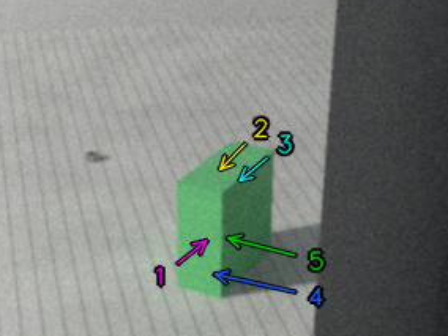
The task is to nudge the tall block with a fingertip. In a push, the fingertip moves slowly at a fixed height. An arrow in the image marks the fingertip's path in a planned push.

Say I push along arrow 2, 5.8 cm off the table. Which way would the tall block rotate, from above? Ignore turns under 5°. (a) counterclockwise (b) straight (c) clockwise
a
